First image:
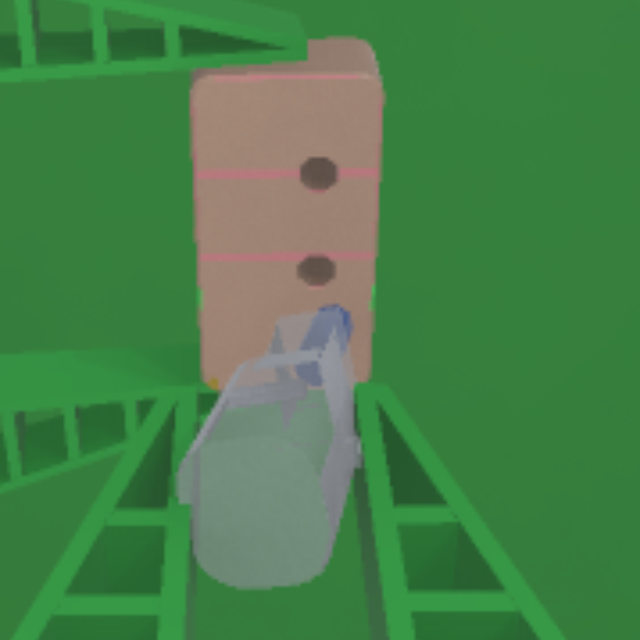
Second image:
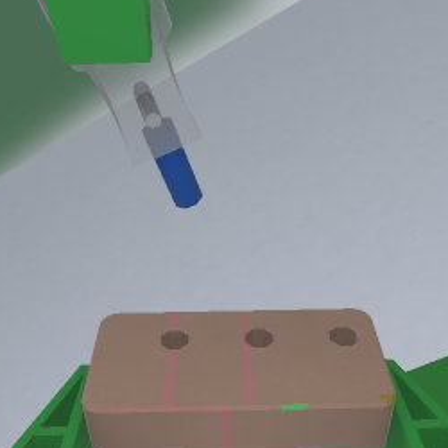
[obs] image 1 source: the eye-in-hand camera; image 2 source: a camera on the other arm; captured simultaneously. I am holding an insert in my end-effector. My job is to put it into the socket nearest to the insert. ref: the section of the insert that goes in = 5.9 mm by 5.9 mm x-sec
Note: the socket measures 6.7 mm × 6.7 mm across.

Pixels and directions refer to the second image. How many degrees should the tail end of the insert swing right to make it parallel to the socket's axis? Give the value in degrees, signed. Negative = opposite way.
16
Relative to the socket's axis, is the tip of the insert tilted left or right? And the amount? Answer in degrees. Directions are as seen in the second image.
Right, 16°
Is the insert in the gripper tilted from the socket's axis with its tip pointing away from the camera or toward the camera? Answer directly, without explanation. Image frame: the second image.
Away
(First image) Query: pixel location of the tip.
(333, 322)
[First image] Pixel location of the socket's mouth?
(318, 174)
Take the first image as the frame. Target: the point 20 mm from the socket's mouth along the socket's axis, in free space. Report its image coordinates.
(325, 232)
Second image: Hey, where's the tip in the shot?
(188, 198)
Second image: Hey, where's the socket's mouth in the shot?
(174, 338)
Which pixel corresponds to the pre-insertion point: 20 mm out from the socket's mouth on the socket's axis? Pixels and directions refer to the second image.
(168, 271)
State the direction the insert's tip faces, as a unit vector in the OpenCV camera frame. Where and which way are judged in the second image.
[0.28, 0.63, 0.73]
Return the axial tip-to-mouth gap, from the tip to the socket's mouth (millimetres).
37.9 mm
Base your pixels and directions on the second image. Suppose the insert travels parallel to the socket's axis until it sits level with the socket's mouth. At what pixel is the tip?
(196, 337)
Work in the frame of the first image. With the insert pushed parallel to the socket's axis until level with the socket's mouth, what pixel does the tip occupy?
(319, 200)
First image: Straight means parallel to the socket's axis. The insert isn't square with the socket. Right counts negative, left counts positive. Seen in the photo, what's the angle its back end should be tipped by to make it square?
-10°
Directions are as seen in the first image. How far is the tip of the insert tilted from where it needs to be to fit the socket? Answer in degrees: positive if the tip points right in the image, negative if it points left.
+10°
